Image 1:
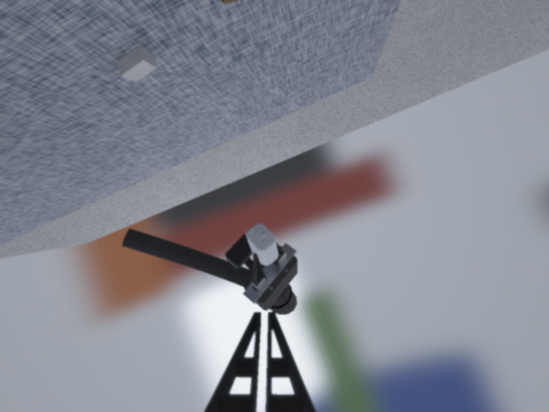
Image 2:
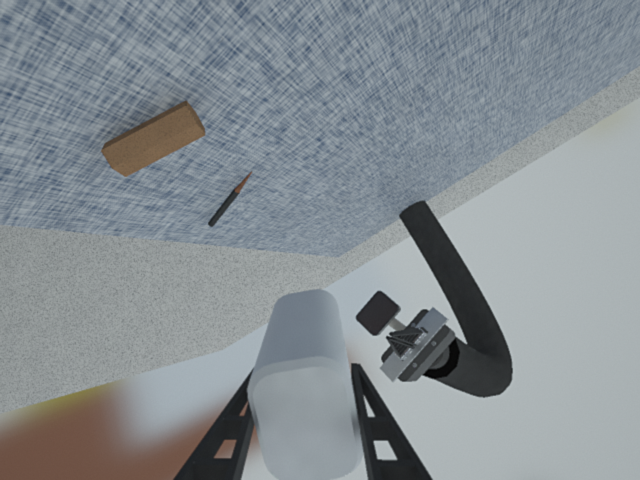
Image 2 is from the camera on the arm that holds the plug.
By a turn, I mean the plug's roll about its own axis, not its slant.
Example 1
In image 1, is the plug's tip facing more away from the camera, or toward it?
toward

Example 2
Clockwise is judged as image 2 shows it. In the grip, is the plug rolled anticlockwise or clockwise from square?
anticlockwise

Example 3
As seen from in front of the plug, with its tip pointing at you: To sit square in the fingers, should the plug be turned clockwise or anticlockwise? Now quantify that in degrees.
anticlockwise, 10.6°

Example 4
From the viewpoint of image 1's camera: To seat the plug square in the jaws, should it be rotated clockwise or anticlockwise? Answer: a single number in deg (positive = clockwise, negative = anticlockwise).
-10.6

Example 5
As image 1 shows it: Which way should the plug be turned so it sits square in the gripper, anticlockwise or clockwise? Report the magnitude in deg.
anticlockwise, 10.6°
